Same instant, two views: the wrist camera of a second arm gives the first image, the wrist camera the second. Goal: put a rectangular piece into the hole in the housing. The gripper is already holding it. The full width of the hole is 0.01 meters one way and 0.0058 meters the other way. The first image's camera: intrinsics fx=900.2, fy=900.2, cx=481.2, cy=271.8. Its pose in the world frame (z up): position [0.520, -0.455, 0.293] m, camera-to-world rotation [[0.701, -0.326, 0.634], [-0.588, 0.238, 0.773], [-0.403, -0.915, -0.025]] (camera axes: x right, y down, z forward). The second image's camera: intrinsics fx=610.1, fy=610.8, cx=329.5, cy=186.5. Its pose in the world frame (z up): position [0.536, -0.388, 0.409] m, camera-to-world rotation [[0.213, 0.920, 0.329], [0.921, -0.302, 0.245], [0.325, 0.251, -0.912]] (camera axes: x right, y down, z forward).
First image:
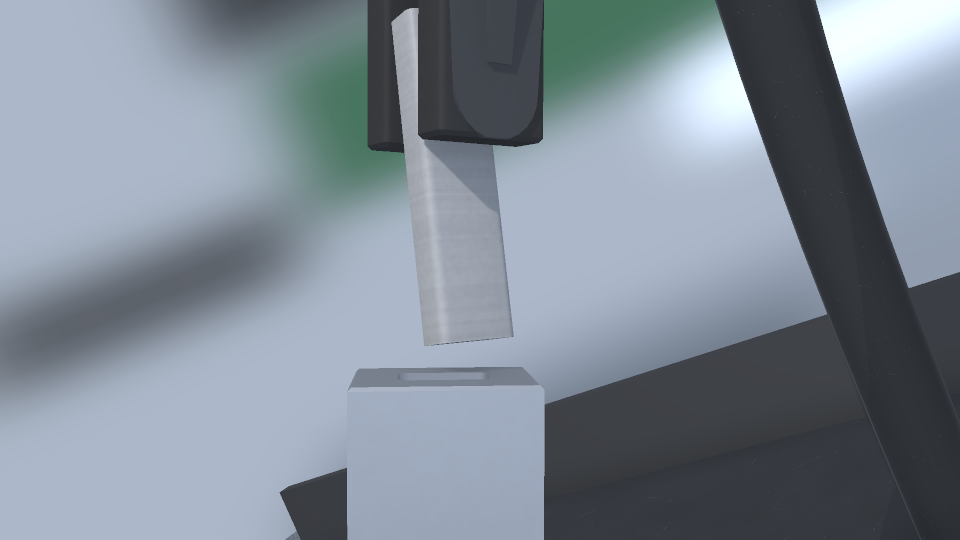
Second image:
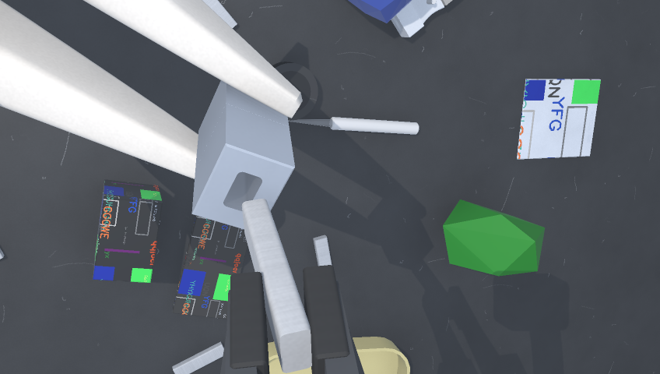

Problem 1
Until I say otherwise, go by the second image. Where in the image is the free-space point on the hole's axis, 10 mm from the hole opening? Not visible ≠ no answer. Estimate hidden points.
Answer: (243, 221)

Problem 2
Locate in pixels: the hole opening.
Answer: (242, 192)

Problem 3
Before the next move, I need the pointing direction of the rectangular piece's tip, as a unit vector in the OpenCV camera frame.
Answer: [-0.28, -0.55, 0.79]

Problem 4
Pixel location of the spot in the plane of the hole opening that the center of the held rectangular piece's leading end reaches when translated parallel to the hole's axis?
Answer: (255, 208)

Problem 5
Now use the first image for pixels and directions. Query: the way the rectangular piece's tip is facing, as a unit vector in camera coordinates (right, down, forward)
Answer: [0.11, 0.99, -0.09]

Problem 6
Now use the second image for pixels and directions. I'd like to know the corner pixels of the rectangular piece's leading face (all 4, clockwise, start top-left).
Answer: (241, 202), (266, 197), (269, 233), (245, 237)

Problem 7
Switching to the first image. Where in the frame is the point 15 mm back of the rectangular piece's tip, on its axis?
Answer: (455, 212)

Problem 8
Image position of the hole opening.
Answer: (443, 376)

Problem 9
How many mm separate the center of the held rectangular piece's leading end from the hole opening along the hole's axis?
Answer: 3.4 mm

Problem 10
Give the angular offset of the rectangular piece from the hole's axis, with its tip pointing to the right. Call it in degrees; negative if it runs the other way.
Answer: +6

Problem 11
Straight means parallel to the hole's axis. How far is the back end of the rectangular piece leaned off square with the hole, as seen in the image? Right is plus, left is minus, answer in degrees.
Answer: -6°

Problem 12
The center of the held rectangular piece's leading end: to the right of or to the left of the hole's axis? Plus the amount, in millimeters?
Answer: 2.9 mm right

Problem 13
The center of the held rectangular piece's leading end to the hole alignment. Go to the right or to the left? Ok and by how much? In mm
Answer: 2.9 mm left

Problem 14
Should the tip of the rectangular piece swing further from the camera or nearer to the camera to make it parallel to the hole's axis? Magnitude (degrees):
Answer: 7 deg further

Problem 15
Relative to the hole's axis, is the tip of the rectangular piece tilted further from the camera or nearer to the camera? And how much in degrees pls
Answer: 7 deg nearer

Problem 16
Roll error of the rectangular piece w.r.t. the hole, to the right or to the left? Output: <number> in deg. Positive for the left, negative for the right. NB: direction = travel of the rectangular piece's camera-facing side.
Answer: -27

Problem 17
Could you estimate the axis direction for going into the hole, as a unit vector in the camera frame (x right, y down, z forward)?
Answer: [0.00, 1.00, 0.02]

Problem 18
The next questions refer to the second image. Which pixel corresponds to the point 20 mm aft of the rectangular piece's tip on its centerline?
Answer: (274, 279)

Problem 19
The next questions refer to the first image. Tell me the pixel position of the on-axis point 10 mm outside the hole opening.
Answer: (443, 285)

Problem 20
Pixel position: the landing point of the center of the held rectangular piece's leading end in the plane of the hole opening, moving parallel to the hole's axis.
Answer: (469, 370)

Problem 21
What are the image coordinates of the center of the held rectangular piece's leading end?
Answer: (469, 341)

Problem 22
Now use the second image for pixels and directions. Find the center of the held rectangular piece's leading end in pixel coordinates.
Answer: (255, 217)

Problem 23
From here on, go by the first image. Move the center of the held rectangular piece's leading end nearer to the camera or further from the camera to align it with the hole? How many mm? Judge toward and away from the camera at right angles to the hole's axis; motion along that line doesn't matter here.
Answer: 4.4 mm nearer

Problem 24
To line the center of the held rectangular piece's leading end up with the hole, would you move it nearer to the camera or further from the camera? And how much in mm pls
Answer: 4.4 mm nearer

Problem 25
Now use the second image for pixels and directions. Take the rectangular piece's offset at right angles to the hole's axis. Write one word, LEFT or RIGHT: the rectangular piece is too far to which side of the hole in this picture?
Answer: RIGHT

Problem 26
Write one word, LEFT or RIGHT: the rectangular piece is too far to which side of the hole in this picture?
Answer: RIGHT

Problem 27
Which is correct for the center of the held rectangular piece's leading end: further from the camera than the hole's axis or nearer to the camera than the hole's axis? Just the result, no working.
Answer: further
